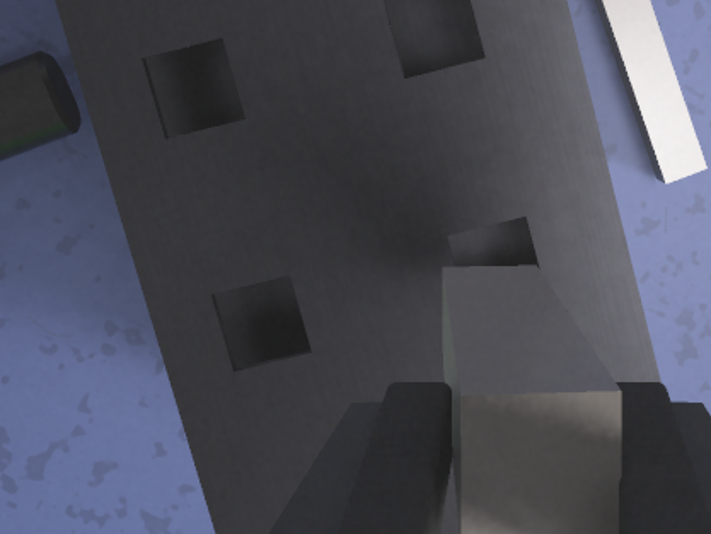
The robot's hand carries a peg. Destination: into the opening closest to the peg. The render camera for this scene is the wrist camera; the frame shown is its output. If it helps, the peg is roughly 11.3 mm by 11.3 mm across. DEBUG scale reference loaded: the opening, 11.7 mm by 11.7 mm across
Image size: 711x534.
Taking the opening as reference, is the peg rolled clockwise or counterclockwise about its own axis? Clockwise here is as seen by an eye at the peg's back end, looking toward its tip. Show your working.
Across its tip, its midline runs from (442, 314) to (536, 312)
Matched to the opening, that would run from (444, 325) to (535, 300)
So it's rolled about 14° clockwise
Final answer: clockwise

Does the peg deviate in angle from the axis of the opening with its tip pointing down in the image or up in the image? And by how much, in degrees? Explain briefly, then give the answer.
Tip at (489, 313)
50 mm back along its center line: (529, 436)
If it were straight, that would be at (466, 482)
The difference has a component of 44.5 px up in the image
At about 12.36 px/mm, that's 44.5 / 12.36 = 3.6 mm
Its back end leans asin(3.6 / 50) = 4° that way, so its tip points down in the image
Final answer: down, 4°

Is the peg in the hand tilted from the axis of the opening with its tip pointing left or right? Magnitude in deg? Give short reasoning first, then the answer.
Tip at (489, 313)
50 mm back along its center line: (529, 436)
If it were straight, that would be at (466, 482)
The difference has a component of 63.2 px right
At about 12.88 px/mm, that's 63.2 / 12.88 = 4.9 mm
Its back end leans asin(4.9 / 50) = 6° that way, so its tip points left
Final answer: left, 6°
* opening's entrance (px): (496, 265)
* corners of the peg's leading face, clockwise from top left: (442, 267), (536, 265), (536, 358), (442, 360)
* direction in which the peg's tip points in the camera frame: [-0.09, -0.05, 0.99]

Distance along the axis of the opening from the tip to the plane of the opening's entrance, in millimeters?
Can't tell exactly from nearly end-on: roughly 21 to 38 mm. A look from the side would help.
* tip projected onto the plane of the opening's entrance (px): (496, 265)
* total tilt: 7°
